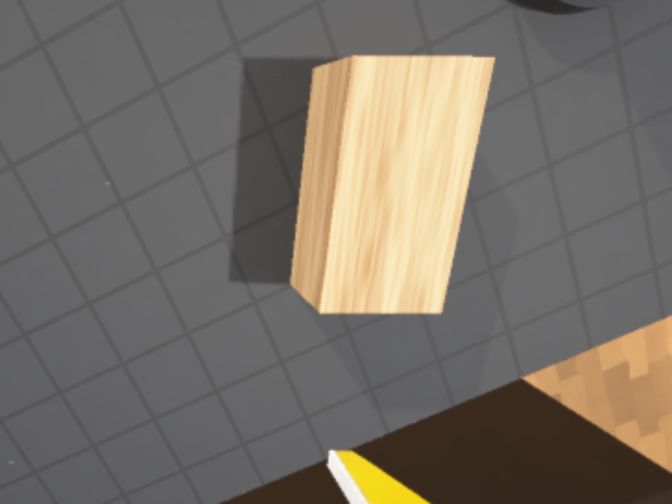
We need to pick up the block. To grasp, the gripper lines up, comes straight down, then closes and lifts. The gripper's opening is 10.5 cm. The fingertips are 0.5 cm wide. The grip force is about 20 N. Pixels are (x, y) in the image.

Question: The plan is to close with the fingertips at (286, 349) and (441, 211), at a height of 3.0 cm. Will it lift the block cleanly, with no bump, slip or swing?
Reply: No
